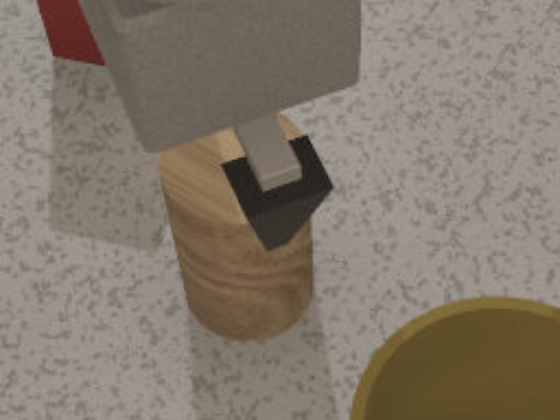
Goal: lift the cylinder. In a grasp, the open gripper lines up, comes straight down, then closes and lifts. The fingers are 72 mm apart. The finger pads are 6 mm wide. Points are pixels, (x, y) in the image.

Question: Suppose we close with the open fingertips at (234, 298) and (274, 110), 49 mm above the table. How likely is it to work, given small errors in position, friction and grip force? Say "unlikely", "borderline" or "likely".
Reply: likely
